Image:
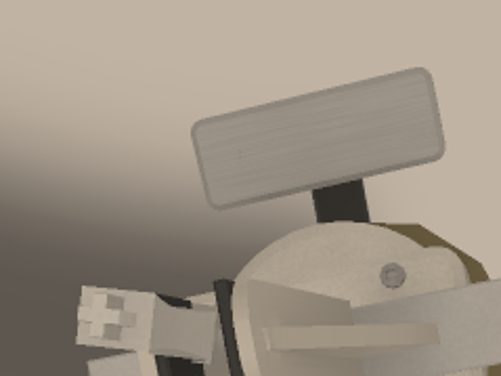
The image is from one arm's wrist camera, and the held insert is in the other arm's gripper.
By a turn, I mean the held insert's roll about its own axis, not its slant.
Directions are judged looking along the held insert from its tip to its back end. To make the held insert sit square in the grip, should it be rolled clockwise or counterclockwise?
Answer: counterclockwise
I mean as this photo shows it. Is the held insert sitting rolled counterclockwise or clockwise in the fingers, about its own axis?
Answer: clockwise
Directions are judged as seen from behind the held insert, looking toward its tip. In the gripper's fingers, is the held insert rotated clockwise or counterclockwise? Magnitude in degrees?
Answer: 17.0 degrees counterclockwise
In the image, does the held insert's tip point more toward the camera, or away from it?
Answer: toward
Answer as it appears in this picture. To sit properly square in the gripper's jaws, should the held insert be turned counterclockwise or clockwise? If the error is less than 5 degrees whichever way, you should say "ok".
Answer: counterclockwise
